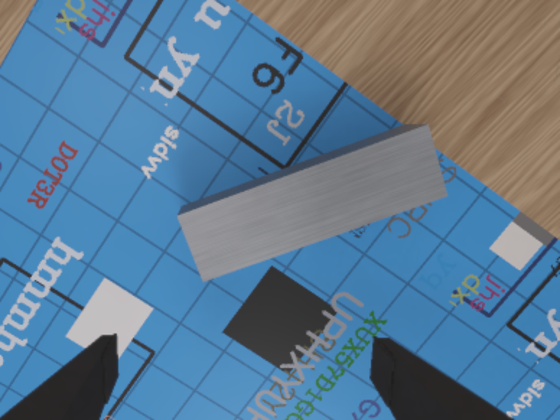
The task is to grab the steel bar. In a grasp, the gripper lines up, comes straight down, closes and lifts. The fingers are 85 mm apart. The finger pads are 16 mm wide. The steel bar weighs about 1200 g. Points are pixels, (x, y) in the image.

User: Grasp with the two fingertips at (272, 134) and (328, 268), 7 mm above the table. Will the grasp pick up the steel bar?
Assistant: Yes
